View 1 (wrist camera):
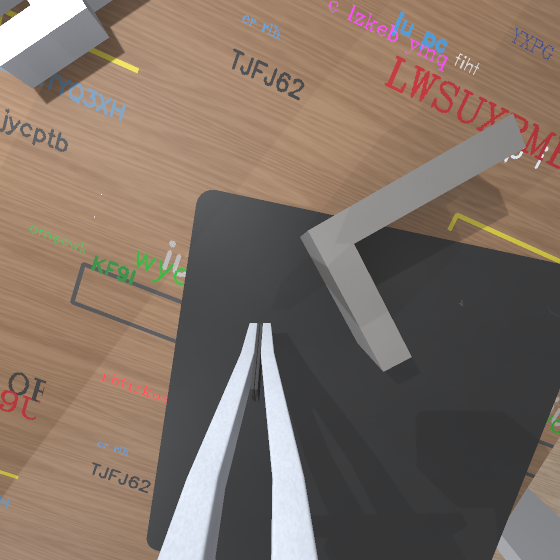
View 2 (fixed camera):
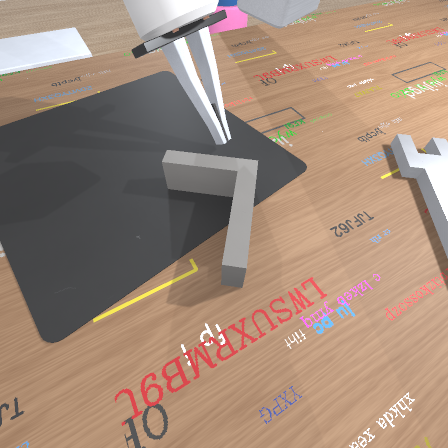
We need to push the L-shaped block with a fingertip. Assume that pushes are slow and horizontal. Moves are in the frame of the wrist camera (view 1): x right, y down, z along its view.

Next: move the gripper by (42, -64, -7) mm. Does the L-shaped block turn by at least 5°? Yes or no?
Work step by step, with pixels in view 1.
The push goes from (260, 330) to (337, 213).
In view 1, it goes mostly up.
The center of mass is at (378, 240). Projected to the push's height, it's at (374, 241).
The push's line passes left of the center of mass.
Pushing up, left of the center of mass, turns it clockwise.
Answer: Yes

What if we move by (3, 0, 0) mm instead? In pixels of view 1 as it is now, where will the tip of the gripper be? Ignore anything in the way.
(265, 330)

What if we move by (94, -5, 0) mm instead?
(425, 321)
